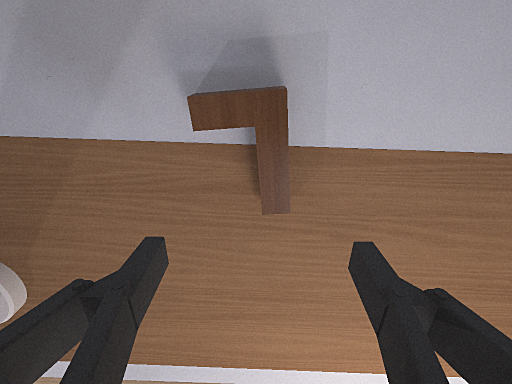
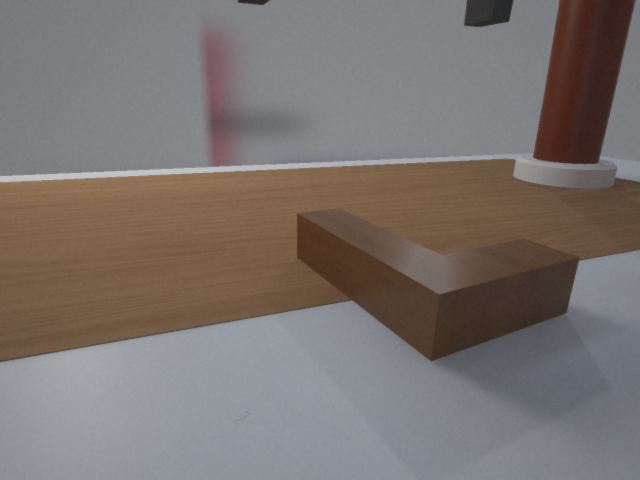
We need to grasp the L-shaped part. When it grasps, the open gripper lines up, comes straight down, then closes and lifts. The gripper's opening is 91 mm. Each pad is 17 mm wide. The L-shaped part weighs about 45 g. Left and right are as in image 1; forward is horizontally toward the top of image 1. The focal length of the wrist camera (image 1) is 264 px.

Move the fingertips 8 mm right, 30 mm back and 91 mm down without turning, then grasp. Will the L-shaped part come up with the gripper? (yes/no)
yes

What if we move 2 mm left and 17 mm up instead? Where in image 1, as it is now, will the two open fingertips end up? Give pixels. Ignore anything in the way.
[148, 276] and [357, 281]

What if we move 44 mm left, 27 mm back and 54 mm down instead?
[136, 231] and [261, 234]

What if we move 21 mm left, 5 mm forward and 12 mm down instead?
[134, 228] and [306, 232]

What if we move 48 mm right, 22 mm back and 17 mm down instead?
[262, 264] and [418, 267]

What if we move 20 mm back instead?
[172, 281] and [344, 285]

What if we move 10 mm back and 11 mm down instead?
[176, 252] and [341, 256]

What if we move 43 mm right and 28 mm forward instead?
[253, 202] and [459, 206]
